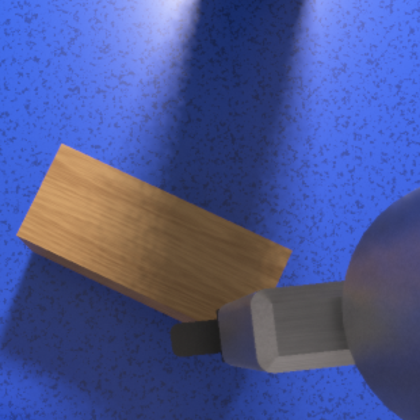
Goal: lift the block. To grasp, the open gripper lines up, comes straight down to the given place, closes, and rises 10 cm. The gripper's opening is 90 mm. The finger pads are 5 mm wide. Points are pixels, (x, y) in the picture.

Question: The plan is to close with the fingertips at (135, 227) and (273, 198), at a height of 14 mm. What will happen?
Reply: A finger hits the block on the way in.
